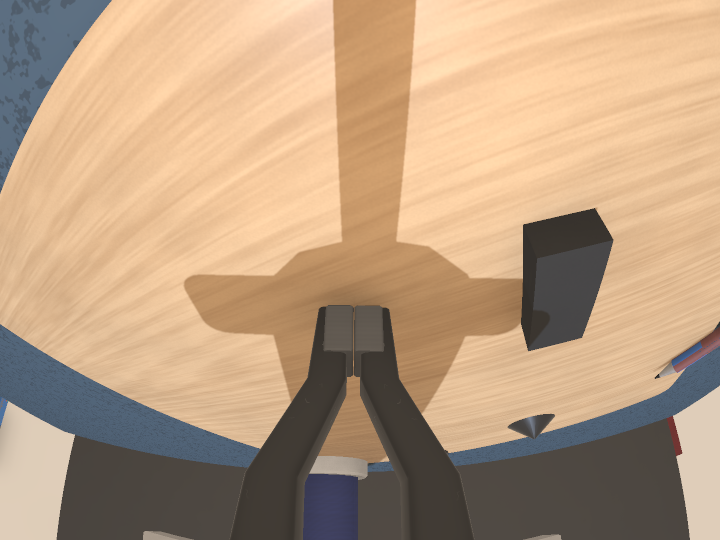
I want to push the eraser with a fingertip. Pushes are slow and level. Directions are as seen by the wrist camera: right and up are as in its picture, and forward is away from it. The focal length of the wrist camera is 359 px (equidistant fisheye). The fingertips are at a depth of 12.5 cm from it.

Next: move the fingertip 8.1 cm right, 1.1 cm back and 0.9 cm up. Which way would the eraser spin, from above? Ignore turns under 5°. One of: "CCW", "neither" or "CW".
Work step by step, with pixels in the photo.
The push goes from [353, 321] to [577, 295].
In the photo, it goes mostly right.
The center of mass is at [559, 290]. Projected to the push's height, it's at [557, 286].
The push's line passes below the center of mass.
Pushing right, below the center of mass, turns it counterclockwise.
Answer: CCW
